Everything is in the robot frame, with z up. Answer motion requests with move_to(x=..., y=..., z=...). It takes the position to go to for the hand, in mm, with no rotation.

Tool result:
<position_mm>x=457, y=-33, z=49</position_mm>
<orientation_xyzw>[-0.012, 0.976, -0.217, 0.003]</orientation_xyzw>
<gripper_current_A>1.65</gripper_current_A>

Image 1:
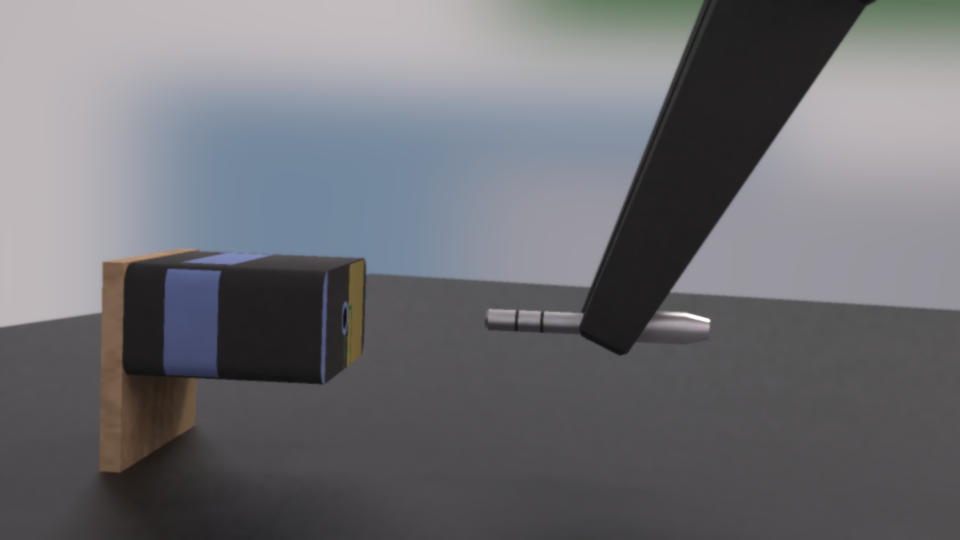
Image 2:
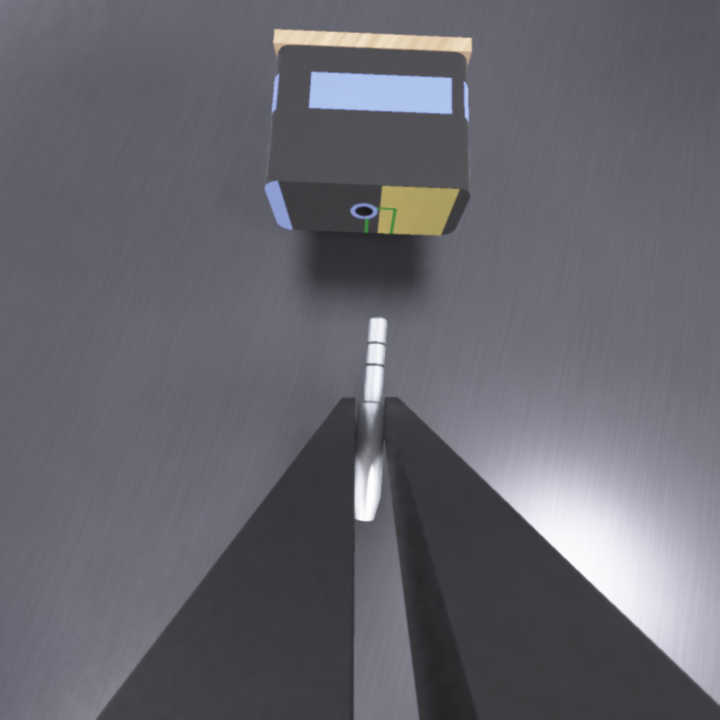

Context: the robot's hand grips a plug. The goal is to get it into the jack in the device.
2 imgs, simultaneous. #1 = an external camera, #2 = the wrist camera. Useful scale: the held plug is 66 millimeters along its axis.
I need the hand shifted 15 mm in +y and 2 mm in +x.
move_to(x=459, y=-18, z=49)
